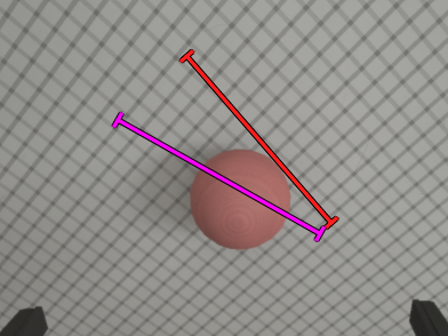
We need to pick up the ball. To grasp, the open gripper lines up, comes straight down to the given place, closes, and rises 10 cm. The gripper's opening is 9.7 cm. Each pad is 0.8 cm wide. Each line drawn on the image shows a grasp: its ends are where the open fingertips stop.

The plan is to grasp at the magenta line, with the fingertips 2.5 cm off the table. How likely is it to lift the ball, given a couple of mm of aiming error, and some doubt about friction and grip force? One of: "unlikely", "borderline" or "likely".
likely
